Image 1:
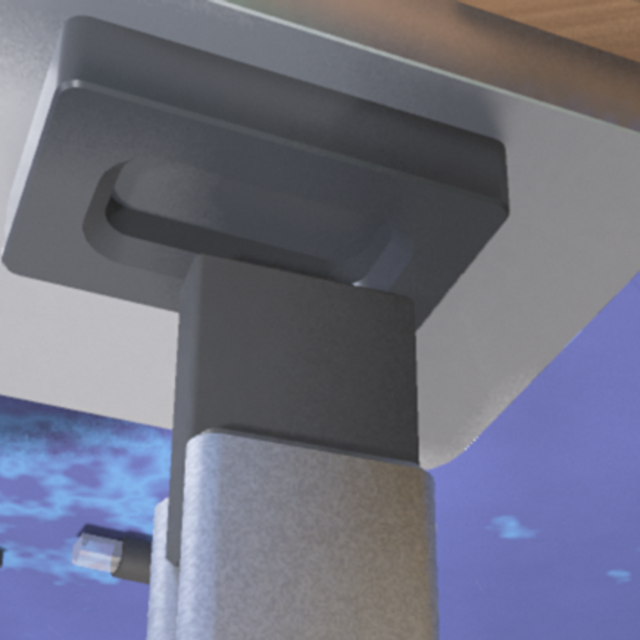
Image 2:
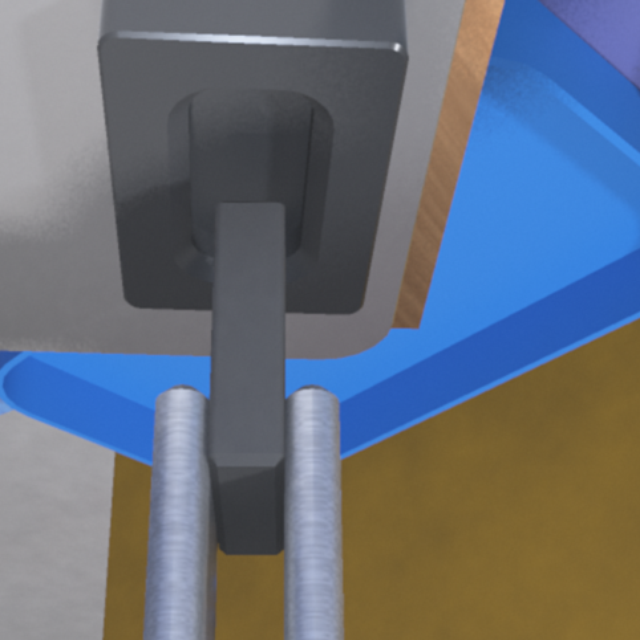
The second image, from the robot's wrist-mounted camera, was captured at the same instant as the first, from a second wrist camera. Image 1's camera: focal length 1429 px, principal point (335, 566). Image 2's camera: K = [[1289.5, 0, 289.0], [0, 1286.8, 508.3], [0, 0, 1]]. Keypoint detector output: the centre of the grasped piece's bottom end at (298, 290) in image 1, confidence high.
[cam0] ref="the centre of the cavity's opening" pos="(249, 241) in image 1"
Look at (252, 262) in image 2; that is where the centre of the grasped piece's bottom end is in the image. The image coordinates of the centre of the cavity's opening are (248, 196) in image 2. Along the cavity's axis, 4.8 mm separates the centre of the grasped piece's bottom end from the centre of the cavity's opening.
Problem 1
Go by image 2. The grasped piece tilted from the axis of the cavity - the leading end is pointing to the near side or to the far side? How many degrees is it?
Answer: 0°

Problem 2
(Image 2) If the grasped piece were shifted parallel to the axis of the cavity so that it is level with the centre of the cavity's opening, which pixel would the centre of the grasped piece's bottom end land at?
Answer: (253, 225)

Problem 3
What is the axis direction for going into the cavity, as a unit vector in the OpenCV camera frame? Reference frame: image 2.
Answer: [0.00, -0.90, 0.43]

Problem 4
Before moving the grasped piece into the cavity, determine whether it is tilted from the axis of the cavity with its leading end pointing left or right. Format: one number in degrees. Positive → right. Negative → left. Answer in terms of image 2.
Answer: 0

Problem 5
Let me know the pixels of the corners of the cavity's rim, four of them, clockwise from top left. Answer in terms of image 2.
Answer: (187, 101), (316, 106), (299, 275), (191, 272)

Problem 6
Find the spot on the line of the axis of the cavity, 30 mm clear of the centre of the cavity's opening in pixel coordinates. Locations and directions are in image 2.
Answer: (244, 446)

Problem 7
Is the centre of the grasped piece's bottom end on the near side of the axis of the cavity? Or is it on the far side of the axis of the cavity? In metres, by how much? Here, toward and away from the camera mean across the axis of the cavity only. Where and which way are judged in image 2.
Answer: far side, 0.0049 m

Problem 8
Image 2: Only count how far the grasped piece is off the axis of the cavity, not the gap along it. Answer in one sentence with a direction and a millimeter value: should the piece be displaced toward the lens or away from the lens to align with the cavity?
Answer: It should be displaced 4.9 mm toward the lens.

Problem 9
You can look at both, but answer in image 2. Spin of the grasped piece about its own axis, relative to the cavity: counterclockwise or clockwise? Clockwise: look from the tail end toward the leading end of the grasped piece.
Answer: counterclockwise

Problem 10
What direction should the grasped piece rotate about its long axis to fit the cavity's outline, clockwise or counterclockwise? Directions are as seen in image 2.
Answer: clockwise

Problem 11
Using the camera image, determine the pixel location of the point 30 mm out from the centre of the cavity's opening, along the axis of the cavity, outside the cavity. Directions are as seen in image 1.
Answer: (240, 515)

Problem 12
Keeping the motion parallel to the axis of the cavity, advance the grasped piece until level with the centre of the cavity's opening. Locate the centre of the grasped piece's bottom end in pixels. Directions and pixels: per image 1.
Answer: (298, 249)

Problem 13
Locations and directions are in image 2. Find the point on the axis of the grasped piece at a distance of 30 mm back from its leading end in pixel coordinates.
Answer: (249, 514)

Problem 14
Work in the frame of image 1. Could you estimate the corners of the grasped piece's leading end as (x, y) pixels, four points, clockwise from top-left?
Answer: (203, 252), (406, 295), (386, 325), (189, 284)

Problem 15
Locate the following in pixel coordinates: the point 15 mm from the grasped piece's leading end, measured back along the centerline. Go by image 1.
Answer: (296, 423)
